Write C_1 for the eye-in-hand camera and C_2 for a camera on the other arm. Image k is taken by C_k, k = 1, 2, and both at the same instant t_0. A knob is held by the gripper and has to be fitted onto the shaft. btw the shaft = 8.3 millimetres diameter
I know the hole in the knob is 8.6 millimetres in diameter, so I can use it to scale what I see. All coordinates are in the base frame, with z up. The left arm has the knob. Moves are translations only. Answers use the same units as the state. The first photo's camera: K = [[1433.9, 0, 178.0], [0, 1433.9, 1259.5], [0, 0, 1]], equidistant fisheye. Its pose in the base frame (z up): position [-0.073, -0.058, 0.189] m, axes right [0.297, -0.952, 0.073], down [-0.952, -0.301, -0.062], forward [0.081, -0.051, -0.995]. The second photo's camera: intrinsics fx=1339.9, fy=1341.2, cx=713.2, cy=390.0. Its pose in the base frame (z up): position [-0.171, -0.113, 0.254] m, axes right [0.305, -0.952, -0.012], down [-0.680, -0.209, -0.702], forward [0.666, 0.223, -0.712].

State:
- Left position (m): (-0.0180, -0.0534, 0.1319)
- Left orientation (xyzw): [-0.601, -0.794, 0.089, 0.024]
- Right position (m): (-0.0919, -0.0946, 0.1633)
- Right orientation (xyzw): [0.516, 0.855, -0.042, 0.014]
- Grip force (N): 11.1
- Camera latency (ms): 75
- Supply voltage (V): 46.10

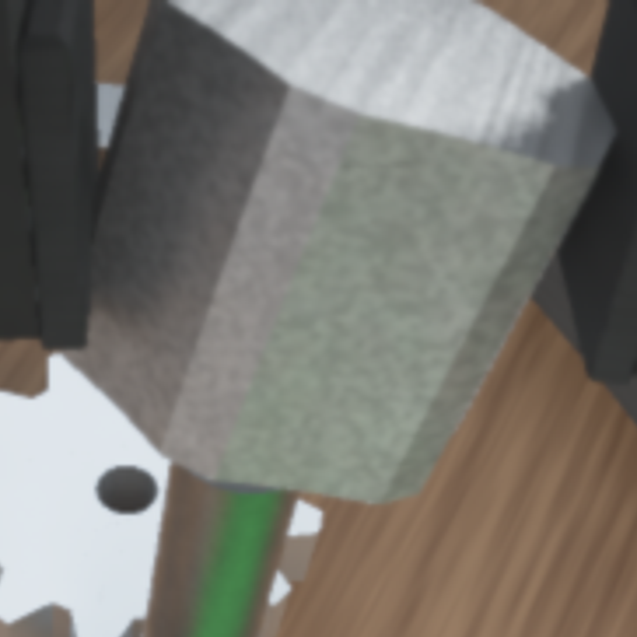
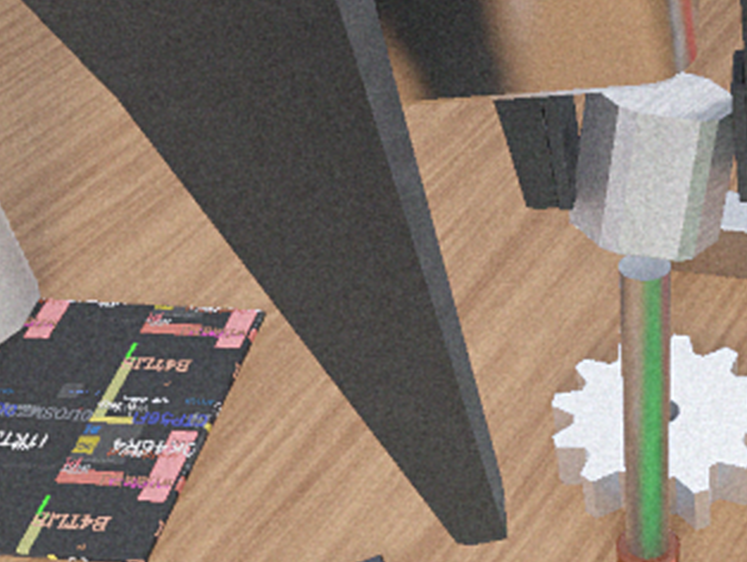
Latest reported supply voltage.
46.10 V
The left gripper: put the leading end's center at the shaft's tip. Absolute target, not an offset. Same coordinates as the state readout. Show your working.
Now at (-0.0180, -0.0534, 0.1319)
Move by (0.0006, 0.0005, -0.0080)
x: -0.0180 + 0.0006 = -0.0174
y: -0.0534 + 0.0005 = -0.0529
z: 0.1319 - 0.0080 = 0.1239
Answer: (-0.0174, -0.0529, 0.1239)
